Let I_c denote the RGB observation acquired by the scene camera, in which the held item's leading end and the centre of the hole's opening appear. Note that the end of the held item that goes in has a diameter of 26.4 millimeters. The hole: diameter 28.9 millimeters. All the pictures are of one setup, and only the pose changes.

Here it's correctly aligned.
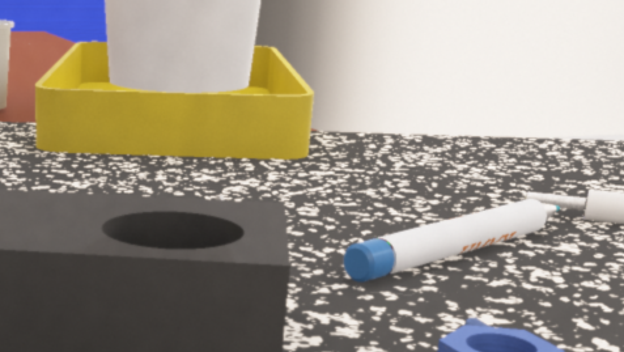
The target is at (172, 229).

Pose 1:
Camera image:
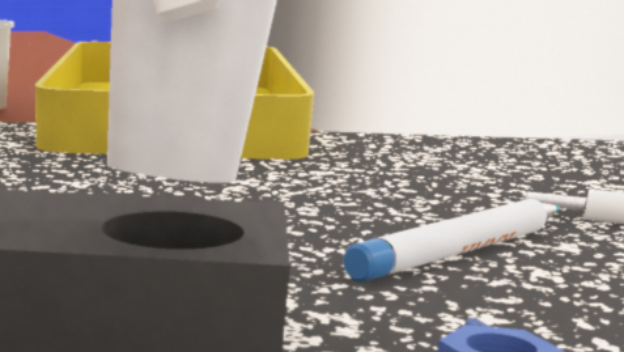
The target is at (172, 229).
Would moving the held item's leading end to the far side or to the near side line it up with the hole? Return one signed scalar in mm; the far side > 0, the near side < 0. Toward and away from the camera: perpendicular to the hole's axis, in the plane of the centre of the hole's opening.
-7

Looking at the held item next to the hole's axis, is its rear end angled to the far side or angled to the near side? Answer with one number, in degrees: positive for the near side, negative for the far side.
-6.6

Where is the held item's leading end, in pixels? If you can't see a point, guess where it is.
(171, 172)

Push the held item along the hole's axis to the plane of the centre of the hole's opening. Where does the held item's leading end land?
(169, 220)

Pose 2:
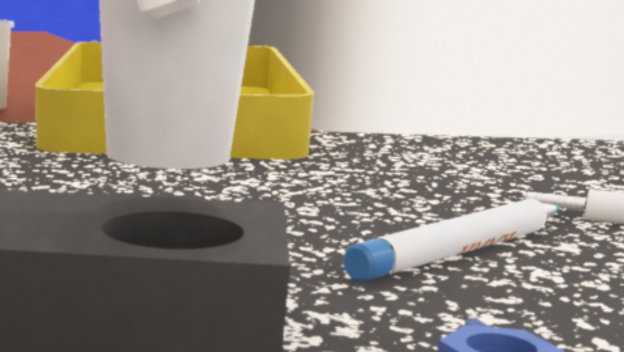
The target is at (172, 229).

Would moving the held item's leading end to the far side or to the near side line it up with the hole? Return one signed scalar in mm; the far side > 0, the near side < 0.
-19

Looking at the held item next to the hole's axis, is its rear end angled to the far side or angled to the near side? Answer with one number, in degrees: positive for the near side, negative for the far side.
-0.3

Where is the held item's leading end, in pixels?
(167, 156)

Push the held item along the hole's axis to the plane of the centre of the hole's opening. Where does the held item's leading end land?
(165, 205)

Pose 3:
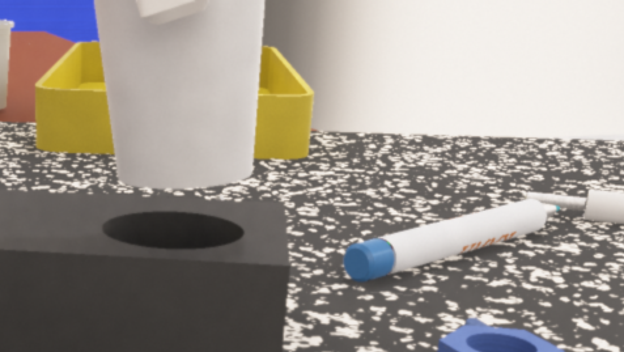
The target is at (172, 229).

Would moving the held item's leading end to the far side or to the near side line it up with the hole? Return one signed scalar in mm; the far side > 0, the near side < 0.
0

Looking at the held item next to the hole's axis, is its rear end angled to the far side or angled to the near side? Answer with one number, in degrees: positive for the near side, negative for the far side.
-1.0

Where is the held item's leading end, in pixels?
(184, 174)

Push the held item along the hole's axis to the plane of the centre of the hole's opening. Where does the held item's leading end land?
(182, 229)

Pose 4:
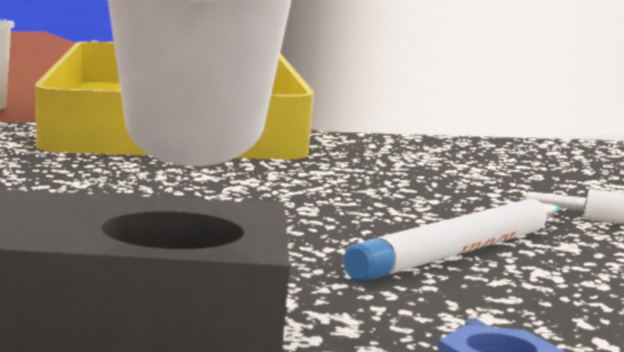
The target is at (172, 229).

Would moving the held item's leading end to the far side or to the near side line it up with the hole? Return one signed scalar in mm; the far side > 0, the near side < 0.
5

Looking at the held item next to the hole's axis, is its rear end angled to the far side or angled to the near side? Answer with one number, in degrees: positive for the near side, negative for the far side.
32.0

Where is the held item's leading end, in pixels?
(194, 117)

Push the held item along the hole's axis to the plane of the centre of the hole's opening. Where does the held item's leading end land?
(189, 236)

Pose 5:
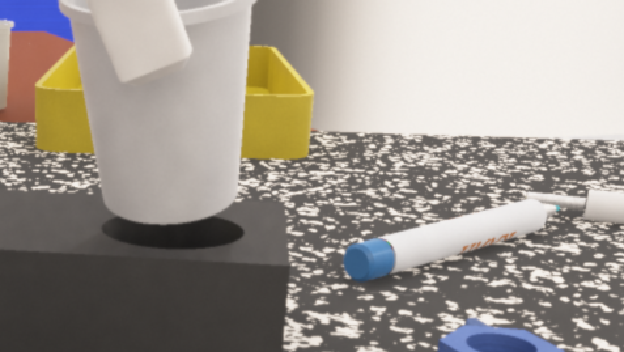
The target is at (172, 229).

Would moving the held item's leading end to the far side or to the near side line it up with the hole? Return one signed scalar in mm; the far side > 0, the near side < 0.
3

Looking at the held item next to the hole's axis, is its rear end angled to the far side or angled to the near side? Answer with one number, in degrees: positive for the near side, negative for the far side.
12.6

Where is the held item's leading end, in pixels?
(170, 192)

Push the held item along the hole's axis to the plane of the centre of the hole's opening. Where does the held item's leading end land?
(168, 232)
